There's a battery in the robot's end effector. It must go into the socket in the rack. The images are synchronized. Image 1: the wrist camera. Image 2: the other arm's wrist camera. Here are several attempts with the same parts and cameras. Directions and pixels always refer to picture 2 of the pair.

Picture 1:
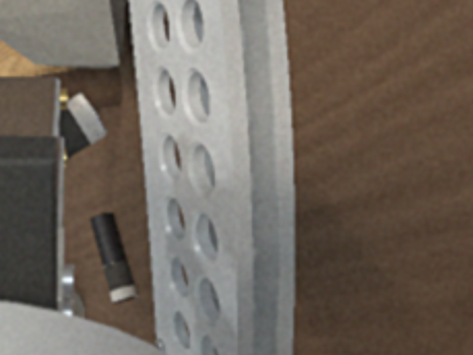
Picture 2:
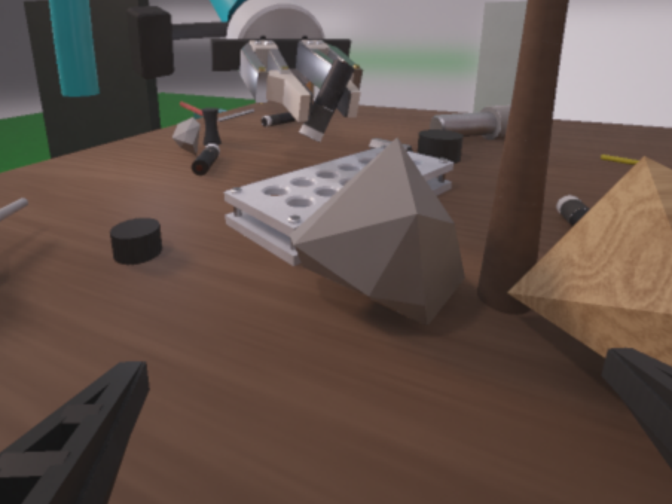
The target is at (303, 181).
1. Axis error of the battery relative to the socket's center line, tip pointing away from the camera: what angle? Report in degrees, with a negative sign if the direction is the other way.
-11
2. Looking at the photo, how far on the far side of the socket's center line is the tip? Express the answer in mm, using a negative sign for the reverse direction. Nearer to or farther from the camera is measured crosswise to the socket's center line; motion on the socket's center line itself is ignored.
-3.0
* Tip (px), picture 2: (309, 137)
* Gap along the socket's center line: 30.5 mm

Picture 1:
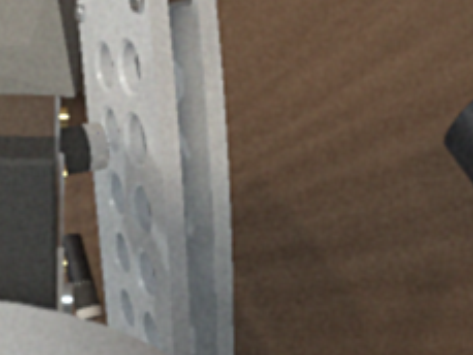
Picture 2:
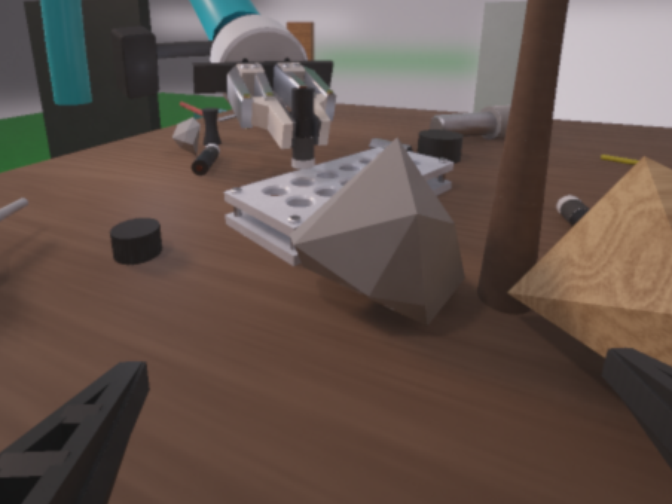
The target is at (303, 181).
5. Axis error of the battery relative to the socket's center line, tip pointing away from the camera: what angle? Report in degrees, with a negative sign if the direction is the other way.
0
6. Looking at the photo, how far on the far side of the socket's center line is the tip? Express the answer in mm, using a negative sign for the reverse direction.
0.0
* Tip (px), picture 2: (303, 166)
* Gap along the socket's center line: 10.7 mm

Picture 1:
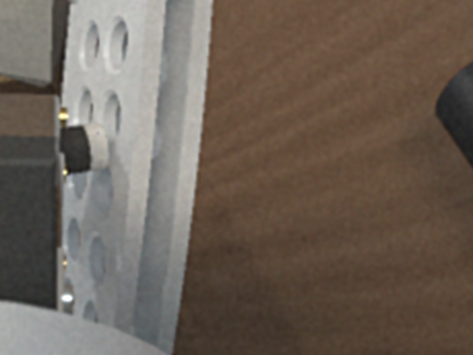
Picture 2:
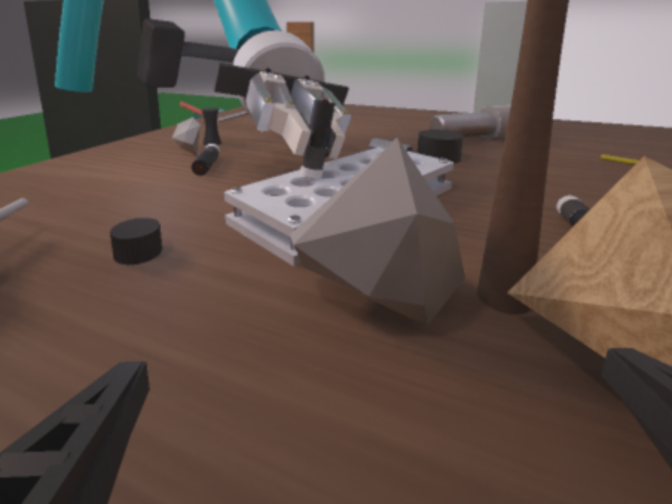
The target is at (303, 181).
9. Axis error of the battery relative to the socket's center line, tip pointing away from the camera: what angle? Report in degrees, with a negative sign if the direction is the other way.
-5
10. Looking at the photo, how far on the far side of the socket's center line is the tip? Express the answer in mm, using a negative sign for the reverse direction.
6.6
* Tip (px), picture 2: (310, 175)
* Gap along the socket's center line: 2.0 mm
